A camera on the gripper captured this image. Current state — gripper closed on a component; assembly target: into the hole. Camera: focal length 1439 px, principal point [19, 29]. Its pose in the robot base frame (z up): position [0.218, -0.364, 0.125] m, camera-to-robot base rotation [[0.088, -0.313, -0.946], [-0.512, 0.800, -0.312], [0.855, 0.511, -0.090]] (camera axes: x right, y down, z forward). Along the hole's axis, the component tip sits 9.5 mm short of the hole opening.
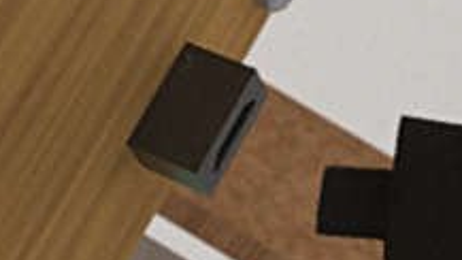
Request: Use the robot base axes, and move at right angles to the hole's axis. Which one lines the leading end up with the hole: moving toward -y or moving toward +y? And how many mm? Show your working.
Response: Move toward the bottom of the picture ≈ -1.9 mm, along [-0.31, 0.94, 0.14]
Move away from the viewer ≈ 1.3 mm, along [-0.83, -0.34, 0.45]
y: -1.9 × 0.94 + 1.3 × -0.34 = -2.2 mm
=> -y, 2.2 mm
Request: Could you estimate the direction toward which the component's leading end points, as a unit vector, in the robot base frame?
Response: [-0.44, 0.33, -0.84]
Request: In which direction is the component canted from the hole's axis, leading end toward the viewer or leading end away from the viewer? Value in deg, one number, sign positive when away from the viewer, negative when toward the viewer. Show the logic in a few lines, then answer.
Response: If it were straight, the component would be seen about 71° from end-on
It's seen about 79° from end-on
Its back end leans 79 - 71 = 8° away from the viewer, so its leading end points toward the viewer
=> -8
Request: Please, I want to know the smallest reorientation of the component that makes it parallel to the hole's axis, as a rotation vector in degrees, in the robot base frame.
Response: [-18, 0, 10]
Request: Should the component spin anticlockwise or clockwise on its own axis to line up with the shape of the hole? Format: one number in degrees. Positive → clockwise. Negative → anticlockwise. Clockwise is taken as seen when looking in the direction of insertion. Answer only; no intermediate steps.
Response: -9
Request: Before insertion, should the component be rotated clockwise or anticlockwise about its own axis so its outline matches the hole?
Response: anticlockwise
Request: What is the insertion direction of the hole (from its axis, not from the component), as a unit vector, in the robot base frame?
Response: [-0.47, -0.02, -0.88]
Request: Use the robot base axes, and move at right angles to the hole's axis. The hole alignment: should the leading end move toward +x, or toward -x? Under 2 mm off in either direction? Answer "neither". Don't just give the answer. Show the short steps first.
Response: Move toward the bottom of the picture ≈ -1.9 mm, along [-0.31, 0.94, 0.14]
Move away from the viewer ≈ 1.3 mm, along [-0.83, -0.34, 0.45]
x: -1.9 × -0.31 + 1.3 × -0.83 = -0.5 mm
=> neither
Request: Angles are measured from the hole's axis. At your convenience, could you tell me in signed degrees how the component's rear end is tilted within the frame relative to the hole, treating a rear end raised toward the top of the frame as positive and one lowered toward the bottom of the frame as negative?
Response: +19°
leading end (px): [320, 196]
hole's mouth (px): [233, 133]
